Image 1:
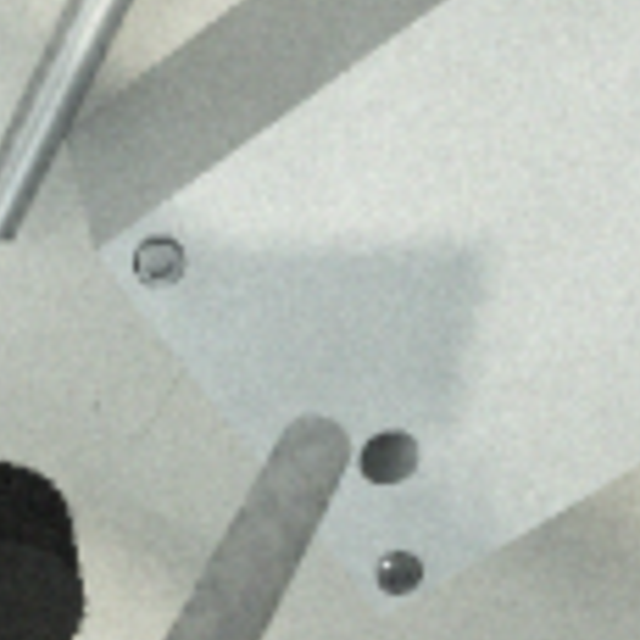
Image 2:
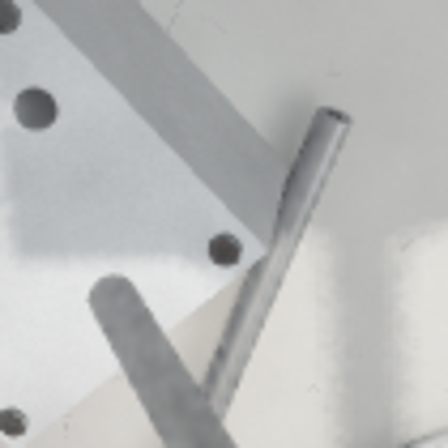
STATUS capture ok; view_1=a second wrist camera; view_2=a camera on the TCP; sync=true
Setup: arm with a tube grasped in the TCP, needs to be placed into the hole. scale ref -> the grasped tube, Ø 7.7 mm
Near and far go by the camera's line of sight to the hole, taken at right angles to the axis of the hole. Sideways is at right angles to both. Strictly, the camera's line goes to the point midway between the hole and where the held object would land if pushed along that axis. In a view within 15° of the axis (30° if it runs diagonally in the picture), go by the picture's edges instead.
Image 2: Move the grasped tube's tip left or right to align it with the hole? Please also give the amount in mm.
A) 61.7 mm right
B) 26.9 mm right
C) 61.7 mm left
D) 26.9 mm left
D
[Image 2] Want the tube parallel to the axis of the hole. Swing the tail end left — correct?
Yes
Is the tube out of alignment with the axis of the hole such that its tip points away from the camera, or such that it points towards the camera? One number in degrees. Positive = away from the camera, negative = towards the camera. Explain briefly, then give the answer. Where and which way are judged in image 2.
Tip at [112, 297]
30 mm back along its center line: [163, 385]
If it were straight, that would be at [68, 399]
The difference has a component of 48.4 px towards the camera
At about 6.22 px/mm, that's 48.4 / 6.22 = 7.8 mm
Its tail end leans asin(7.8 / 30) = 15° that way, so its tip points away from the camera
Answer: 15
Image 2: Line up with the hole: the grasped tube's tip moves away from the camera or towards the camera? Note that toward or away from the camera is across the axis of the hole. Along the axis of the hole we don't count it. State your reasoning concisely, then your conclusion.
Image 2: tip at [112, 297], hole at [35, 109]
Image 1: tip at [316, 447], hole at [389, 457]
Let g be the gap along the axis, d the offset away from image 2's camera, and s the offset to the right in image 2
s ≈ 26.9 mm
In image 2 it looks 15.1 mm out along the axis: 0.42 g + 0.9 d - 0.13 s = 15.1
In image 1 it looks -4.4 mm out along the axis: 0.54 g - 0.35 d - 0.76 s = -4.4
Solving: g = 33.1 mm, d = 5.2 mm
Answer: Towards
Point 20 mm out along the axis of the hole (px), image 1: [430, 539]
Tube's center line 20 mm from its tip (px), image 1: [267, 539]
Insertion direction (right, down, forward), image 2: [-0.02, -0.51, 0.86]
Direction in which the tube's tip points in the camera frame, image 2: [-0.44, -0.44, 0.78]
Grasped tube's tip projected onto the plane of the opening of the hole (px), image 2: [150, 211]
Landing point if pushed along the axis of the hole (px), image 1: [260, 315]
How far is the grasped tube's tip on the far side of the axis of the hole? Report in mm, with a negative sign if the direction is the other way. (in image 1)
-26.5
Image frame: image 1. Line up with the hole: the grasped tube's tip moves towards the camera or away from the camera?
Away
